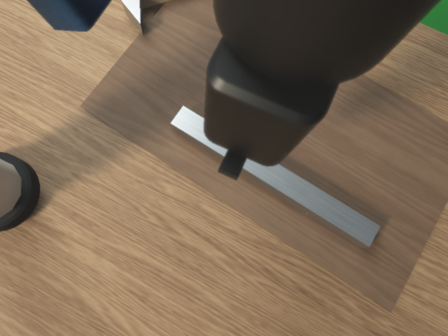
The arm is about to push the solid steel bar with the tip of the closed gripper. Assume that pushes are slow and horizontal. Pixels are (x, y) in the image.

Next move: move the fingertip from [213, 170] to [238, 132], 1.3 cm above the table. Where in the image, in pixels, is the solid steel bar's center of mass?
[269, 174]

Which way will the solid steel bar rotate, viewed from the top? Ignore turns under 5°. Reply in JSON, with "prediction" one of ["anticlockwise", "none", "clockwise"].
{"prediction": "clockwise"}
